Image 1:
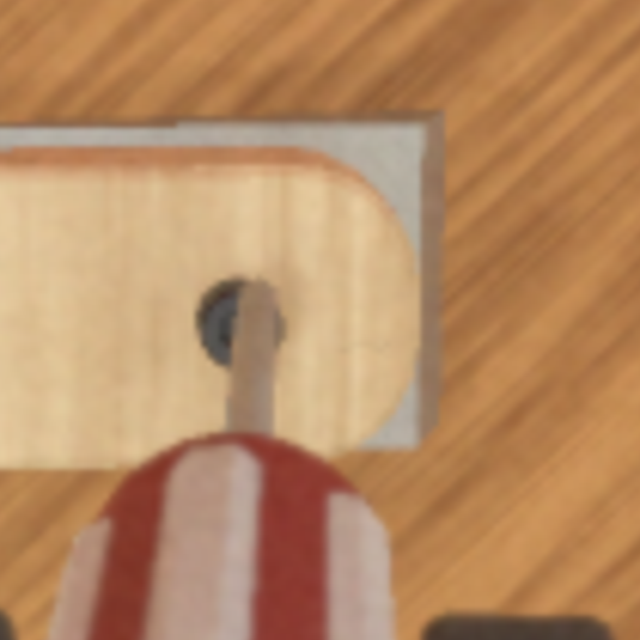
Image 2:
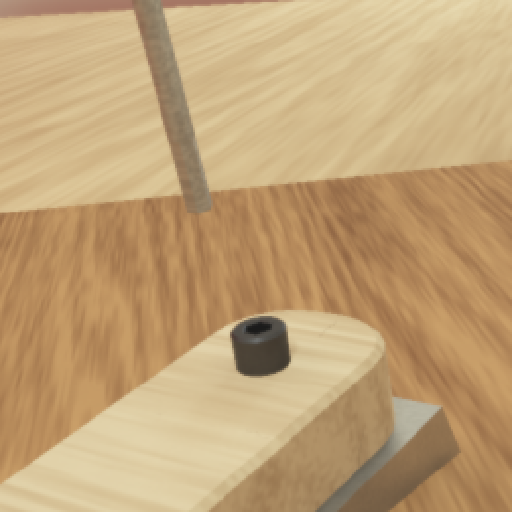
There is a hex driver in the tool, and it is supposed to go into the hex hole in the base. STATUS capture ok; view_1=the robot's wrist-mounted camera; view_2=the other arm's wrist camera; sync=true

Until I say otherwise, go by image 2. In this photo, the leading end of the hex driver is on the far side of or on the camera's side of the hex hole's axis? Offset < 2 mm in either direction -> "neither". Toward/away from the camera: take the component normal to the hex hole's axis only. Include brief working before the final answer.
Image 2: tip at (200, 209), hex hole at (257, 327)
Image 1: tip at (258, 297), hex hole at (242, 330)
Let g be the gap along the axis, d the offset away from image 2's camera, and s the offset to the right in image 2
s ≈ -4.5 mm
In image 2 it looks 15.9 mm out along the axis: 0.91 g + 0.42 d + 0.01 s = 15.9
In image 1 it looks 2.3 mm across the axis (right is positive): 0.95 d + 0.3 s = 2.3
Solving: g = 15.7 mm, d = 3.8 mm
So: Far side
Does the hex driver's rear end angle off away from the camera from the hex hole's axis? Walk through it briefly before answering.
Tip at (200, 209)
20 mm back along its center line: (162, 62)
If it were straight, that would be at (171, 56)
The difference has a component of 3.3 px towards the camera
At about 1.76 px/mm, that's 3.3 / 1.76 = 1.9 mm
Its rear end leans asin(1.9 / 20) = 5° that way, so its tip points away from the camera
So: No
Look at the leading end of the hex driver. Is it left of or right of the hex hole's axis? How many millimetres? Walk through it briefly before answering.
Tip at (200, 209), hex hole at (257, 327)
Gap along the axis ≈ 15.8 mm
Pushed straight in, it lands at (221, 321)
Its miss has a component of 35.0 px left
Scale that way ≈ 7.71 px/mm
Offset = 35.0 / 7.71 = 4.5 mm
So: 4.5 mm left
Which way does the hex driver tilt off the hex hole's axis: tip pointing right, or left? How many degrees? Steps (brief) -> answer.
Tip at (200, 209)
20 mm back along its center line: (162, 62)
If it were straight, that would be at (171, 56)
The difference has a component of 10.0 px left
At about 8.29 px/mm, that's 10.0 / 8.29 = 1.2 mm
Its rear end leans asin(1.2 / 20) = 3° that way, so its tip points right
So: 3° right
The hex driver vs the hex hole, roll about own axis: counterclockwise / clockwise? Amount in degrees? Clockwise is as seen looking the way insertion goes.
Unclear from this view: somewhere between 16° clockwise and 18° counterclockwise. I'd look again from closer, or from another side.
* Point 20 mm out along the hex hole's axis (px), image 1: (264, 381)
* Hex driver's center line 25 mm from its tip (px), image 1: (253, 368)
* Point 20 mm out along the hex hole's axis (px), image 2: (232, 181)
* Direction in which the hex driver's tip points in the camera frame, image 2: [0.20, 0.88, 0.43]
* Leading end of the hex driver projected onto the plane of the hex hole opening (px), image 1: (241, 261)
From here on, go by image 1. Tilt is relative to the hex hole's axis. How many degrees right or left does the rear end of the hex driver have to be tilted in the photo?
6° right.
